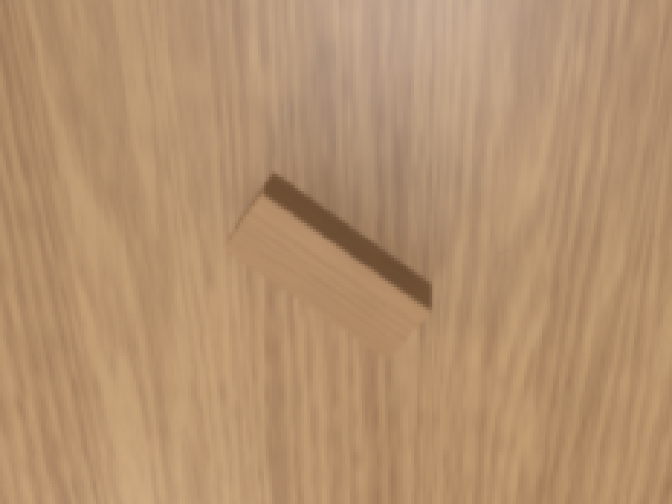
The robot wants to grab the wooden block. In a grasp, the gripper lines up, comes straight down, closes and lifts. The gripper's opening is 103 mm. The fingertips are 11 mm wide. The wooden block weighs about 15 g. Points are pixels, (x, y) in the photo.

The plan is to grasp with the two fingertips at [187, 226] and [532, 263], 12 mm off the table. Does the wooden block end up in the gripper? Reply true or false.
true
